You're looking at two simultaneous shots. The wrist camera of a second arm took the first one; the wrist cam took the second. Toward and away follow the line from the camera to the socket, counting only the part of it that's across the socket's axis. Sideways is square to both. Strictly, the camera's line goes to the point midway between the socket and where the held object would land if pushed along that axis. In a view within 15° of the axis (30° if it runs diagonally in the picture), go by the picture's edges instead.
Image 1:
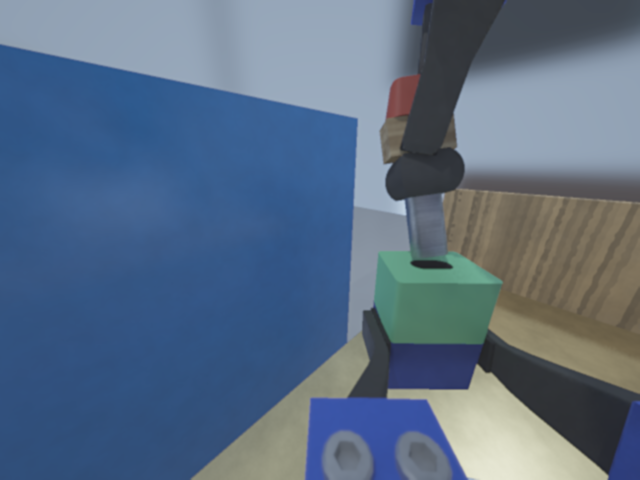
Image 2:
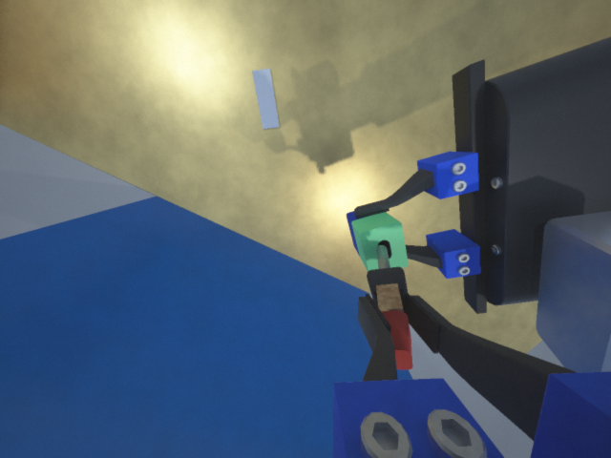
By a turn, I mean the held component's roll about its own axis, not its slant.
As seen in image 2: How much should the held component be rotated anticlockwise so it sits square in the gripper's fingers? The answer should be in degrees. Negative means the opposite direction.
-20
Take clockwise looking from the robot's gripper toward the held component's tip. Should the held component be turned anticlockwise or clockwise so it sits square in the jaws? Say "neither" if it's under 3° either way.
clockwise
